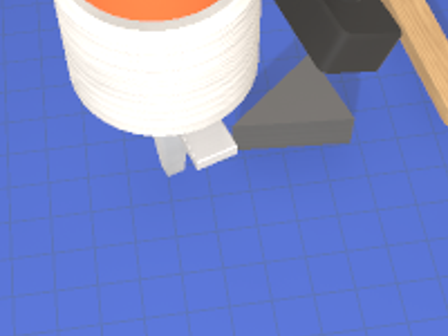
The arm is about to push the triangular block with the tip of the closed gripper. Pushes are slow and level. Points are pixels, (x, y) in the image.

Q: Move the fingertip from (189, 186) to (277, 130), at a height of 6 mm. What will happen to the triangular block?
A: It slides, and turns clockwise by about 25° (seen from above).
